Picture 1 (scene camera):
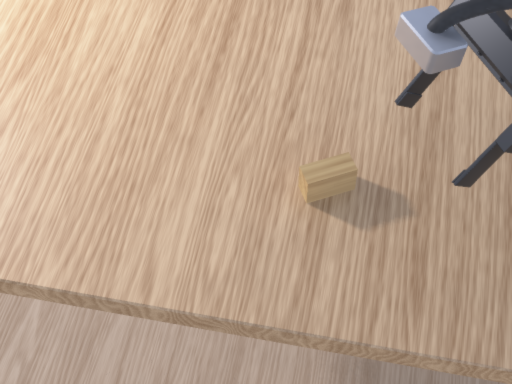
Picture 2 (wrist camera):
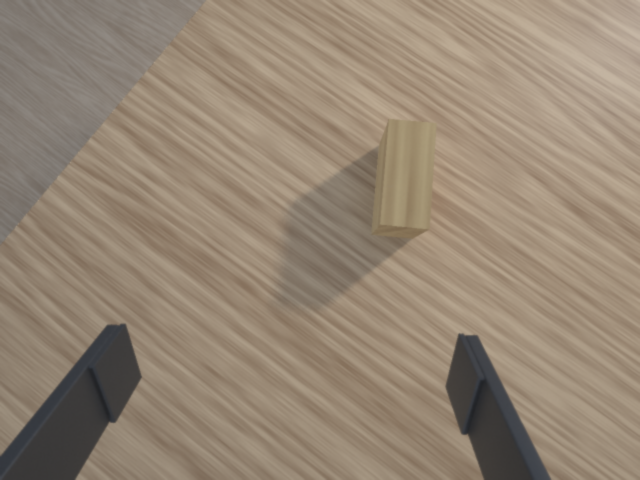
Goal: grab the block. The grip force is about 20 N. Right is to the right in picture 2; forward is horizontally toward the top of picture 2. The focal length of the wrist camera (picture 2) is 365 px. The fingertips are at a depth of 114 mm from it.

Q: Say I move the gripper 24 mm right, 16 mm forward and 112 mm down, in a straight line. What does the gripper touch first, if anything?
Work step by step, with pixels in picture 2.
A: Path of the gripper's tip: (291, 355) to (347, 295)
Height above the table: 90 mm to -22 mm
After 87 mm, a finger hits the table at (430, 322).
Answer: The table

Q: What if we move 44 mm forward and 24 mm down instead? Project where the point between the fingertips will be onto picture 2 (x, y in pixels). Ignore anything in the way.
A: (298, 229)

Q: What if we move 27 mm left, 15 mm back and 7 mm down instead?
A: (210, 397)

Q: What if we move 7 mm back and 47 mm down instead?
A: (301, 352)

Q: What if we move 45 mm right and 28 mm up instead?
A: (471, 378)

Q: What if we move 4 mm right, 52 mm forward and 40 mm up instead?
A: (297, 149)

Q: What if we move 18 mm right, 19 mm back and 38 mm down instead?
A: (344, 387)

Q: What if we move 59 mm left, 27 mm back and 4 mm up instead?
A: (89, 451)

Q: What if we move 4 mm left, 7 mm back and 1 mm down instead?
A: (279, 376)
